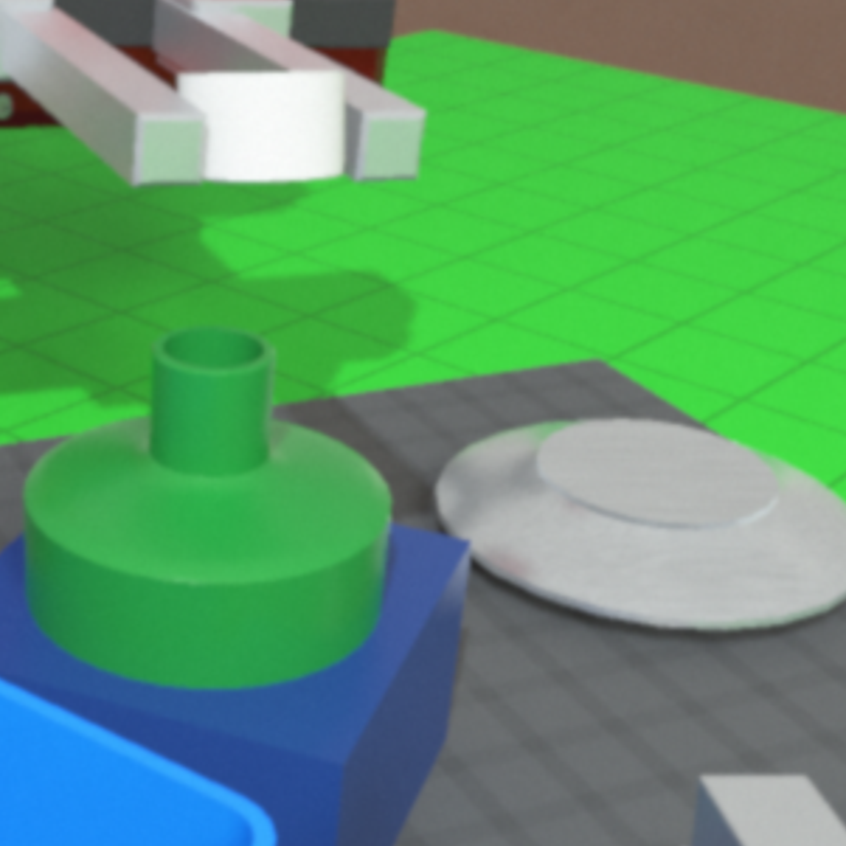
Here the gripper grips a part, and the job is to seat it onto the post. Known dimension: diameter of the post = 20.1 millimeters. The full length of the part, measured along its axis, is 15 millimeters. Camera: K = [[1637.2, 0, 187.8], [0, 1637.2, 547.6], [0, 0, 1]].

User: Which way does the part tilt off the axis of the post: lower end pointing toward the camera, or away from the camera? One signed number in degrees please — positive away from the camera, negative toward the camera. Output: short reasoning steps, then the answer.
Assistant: If it were straight, the part would be seen about 74° from end-on
It's seen about 86° from end-on
Its rear end leans 86 - 74 = 12° away from the camera, so its lower end points toward the camera
Final answer: -12

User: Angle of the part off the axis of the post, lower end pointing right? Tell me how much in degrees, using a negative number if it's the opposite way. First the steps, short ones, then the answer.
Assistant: Lower end at (261, 175)
10 mm back along its center line: (261, 107)
If it were straight, that would be at (264, 109)
The difference has a component of 3.4 px left
At about 6.59 px/mm, that's 3.4 / 6.59 = 0.5 mm
Its rear end leans asin(0.5 / 10) = 3° that way, so its lower end points right
Final answer: 3

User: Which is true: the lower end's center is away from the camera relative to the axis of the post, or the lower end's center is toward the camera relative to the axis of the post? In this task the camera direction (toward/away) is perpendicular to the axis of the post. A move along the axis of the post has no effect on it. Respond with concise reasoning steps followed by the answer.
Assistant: Lower end at (261, 175), post at (213, 347)
Gap along the axis ≈ 28.0 mm
Pushed straight on, it lands at (252, 344)
Its miss has a component of 4.8 px away from the camera
Scale that way ≈ 2.33 px/mm
Offset = 4.8 / 2.33 = 2.1 mm
Final answer: Away
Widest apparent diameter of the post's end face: 119 px
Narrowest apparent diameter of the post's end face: 45 px
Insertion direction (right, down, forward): [-0.03, 0.87, 0.49]
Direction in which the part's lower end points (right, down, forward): [0.01, 0.96, 0.29]
